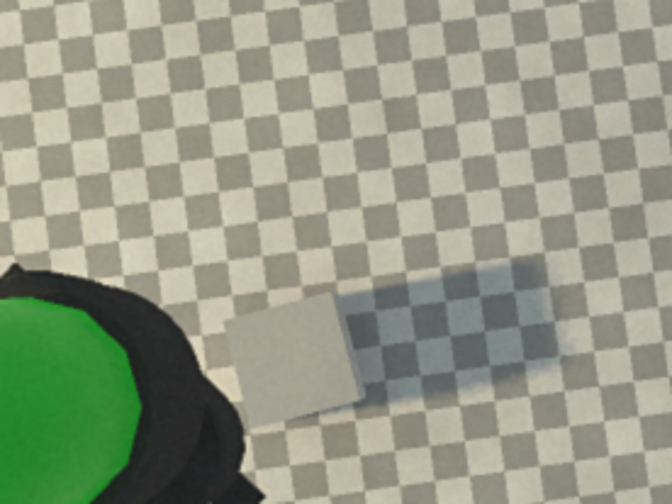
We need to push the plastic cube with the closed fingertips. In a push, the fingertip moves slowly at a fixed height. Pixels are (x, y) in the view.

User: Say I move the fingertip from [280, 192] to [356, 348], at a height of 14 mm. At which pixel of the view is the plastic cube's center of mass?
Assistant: [296, 359]

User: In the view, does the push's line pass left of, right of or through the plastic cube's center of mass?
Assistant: Right of it

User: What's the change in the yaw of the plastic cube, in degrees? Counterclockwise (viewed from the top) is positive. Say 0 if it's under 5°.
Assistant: -46
